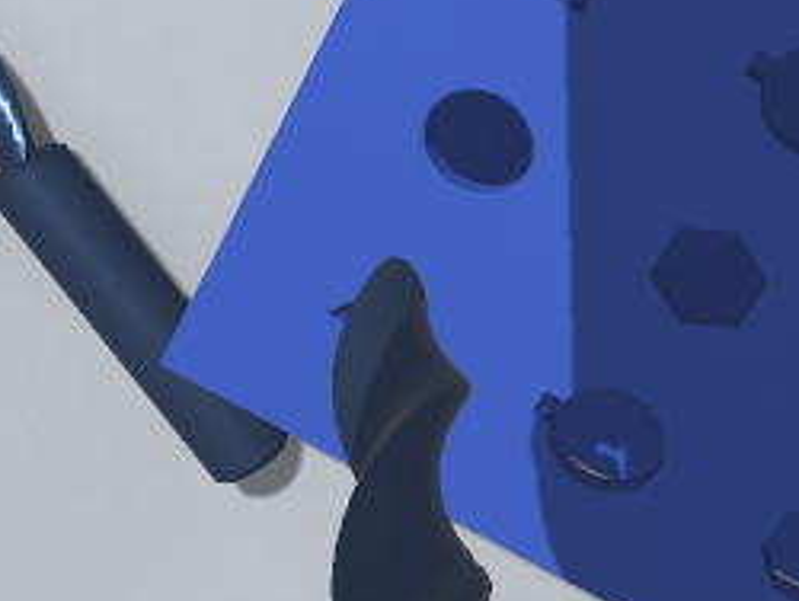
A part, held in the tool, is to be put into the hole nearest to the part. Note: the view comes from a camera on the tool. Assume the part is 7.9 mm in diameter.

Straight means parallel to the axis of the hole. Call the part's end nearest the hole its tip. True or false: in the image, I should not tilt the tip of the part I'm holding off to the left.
True

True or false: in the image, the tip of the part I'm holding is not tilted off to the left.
False

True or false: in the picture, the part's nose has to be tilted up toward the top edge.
False

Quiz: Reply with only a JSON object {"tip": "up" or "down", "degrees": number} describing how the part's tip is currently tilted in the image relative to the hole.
{"tip": "up", "degrees": 7}

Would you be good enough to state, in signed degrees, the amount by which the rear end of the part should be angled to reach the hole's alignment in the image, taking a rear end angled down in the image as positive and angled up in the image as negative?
-7°

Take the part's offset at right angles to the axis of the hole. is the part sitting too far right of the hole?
yes

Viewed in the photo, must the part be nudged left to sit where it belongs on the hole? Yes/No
Yes

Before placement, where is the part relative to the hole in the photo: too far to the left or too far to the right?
It's too far to the right.
